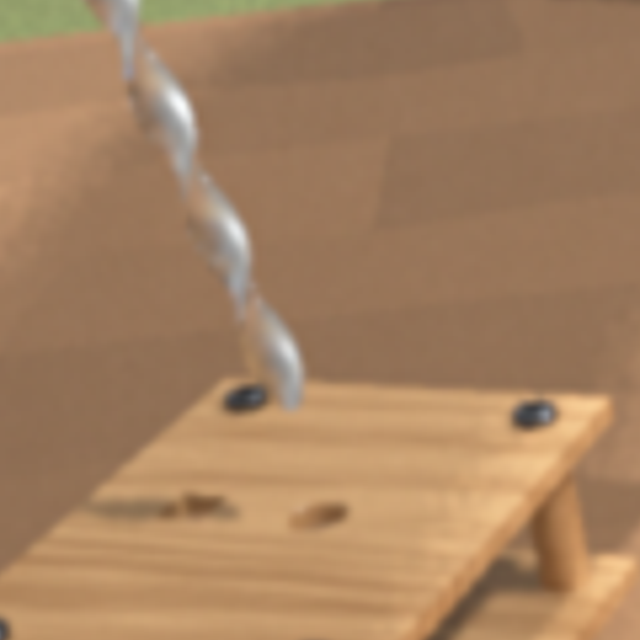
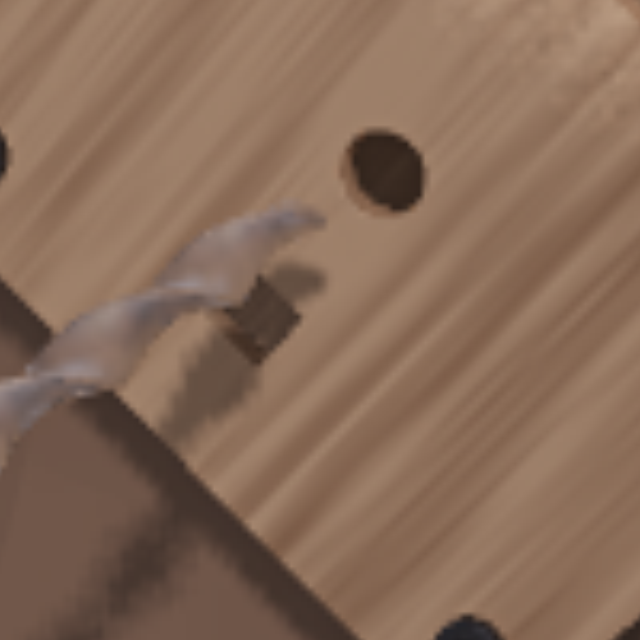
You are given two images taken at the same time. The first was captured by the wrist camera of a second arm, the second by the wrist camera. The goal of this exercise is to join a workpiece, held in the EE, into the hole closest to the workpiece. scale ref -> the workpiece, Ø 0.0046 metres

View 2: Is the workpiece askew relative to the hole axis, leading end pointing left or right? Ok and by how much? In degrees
Right, 10 degrees

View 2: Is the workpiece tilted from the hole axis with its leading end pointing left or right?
Right

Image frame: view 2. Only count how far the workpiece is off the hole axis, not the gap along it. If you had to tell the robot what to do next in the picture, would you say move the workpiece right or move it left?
I'd say move it right.

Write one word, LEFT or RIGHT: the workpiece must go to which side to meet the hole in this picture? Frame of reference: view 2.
RIGHT

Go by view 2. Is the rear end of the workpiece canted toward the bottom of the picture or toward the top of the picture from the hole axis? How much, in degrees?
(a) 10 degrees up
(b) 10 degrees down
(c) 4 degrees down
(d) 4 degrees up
b

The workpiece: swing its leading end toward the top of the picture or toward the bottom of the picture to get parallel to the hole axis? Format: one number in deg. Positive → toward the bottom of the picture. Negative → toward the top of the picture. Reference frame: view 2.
10
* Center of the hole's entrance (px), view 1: [317, 516]
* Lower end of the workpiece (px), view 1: [291, 403]
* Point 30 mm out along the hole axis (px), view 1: [244, 208]
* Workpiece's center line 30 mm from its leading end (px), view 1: [151, 86]
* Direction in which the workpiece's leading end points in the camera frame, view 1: [0.30, 0.87, 0.39]
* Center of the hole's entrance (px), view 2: [381, 175]
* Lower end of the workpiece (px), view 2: [295, 217]
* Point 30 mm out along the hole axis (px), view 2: [165, 313]
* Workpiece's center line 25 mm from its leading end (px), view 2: [35, 396]
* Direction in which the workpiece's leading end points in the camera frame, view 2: [0.67, -0.45, 0.59]
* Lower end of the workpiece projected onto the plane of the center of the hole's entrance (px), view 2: [368, 171]
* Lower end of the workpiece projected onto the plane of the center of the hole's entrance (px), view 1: [317, 511]
